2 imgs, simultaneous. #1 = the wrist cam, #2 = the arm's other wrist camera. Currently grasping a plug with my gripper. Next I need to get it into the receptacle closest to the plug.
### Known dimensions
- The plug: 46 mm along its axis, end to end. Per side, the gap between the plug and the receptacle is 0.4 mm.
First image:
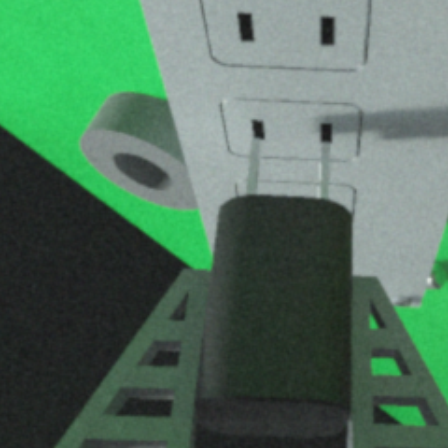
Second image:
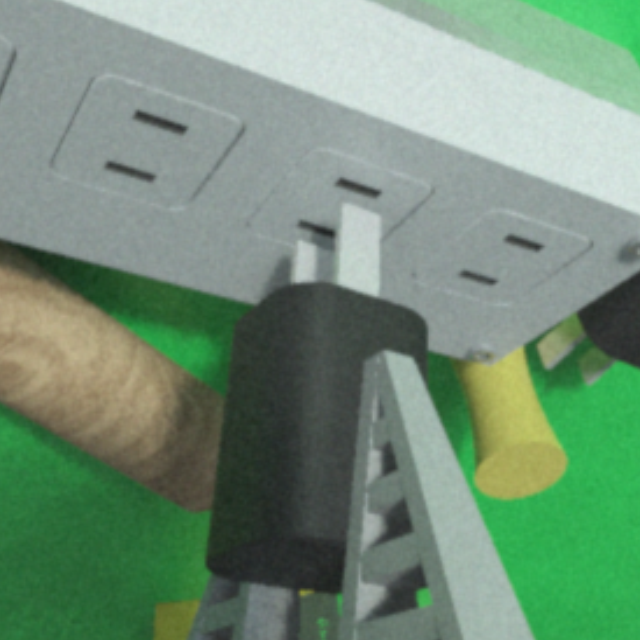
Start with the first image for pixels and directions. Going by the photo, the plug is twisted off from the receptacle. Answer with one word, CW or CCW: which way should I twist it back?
CCW

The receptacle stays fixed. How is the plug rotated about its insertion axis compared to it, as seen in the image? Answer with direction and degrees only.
clockwise 4 degrees
